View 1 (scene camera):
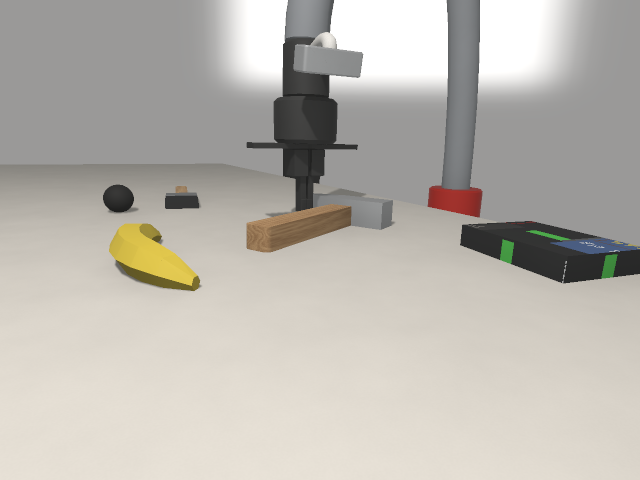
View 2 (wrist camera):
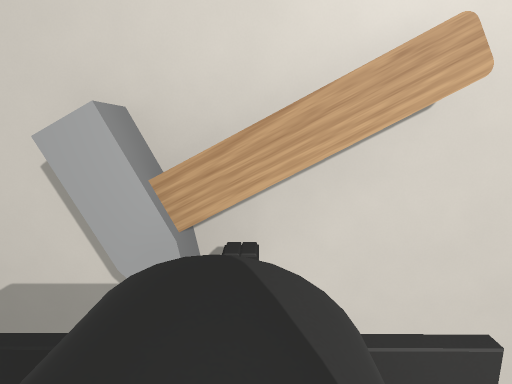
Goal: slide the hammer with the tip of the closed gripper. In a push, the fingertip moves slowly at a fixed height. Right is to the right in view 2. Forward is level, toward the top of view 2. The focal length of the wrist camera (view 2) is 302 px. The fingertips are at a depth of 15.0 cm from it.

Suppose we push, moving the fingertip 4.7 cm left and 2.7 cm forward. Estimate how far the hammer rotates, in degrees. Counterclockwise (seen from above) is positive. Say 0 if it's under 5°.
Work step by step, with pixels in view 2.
The push goes from (242, 256) to (144, 202).
In view 2, it goes mostly left.
The center of mass is at (150, 203).
The push's line passes through the center of mass.
Pushing left, through the center of mass, slides it with almost no turn.
Answer: 0

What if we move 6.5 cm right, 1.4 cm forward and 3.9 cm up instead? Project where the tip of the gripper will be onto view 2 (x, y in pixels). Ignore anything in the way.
(416, 265)
